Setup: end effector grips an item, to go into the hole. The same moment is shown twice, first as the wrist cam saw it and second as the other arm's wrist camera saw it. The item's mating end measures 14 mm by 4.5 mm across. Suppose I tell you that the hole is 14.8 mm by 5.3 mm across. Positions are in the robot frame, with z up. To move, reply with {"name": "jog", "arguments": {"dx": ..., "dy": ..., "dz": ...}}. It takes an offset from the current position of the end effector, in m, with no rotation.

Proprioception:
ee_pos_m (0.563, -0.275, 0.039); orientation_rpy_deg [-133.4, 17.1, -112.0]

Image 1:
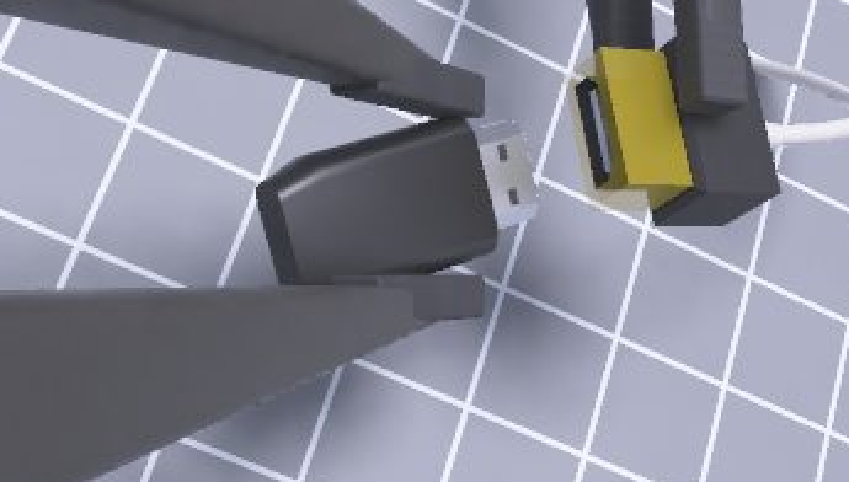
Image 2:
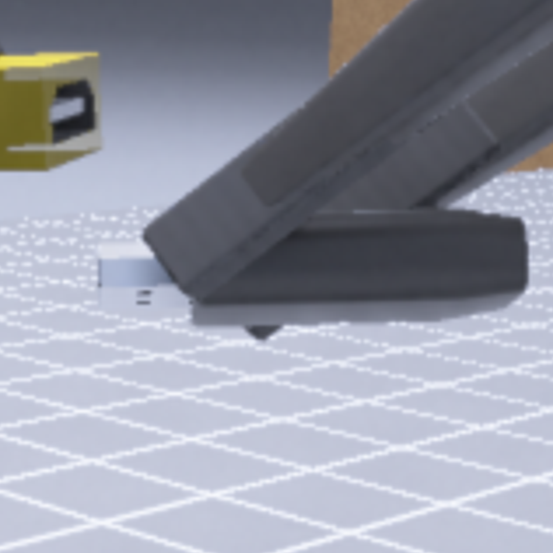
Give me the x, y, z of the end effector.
(0.563, -0.275, 0.039)
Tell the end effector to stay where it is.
{"name": "jog", "arguments": {"dx": 0.000, "dy": 0.000, "dz": 0.000}}
